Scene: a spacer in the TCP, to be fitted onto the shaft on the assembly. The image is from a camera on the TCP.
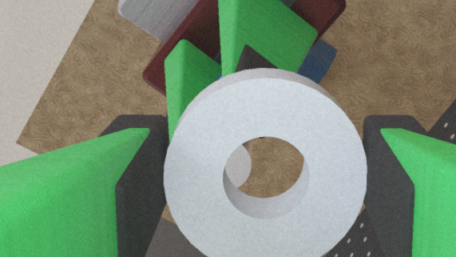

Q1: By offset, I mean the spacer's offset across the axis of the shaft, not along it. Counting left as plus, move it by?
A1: 9.2 mm

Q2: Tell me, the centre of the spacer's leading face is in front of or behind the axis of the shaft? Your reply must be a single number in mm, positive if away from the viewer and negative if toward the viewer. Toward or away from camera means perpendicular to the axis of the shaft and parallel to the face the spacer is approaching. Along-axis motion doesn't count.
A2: -17.5

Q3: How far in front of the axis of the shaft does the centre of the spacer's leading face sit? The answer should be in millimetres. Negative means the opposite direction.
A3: 17.5

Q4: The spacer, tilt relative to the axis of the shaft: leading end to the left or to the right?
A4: Left

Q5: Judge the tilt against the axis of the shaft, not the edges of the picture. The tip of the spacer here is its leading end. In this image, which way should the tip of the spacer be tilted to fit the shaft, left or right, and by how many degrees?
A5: Right, 2 degrees
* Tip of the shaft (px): (223, 164)
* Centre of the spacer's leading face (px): (264, 160)
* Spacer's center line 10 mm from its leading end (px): (266, 177)
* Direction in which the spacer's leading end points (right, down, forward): [-0.05, -0.19, 0.98]
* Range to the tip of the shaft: 17.6 cm
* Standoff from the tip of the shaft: 45.8 mm
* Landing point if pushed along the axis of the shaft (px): (263, 106)
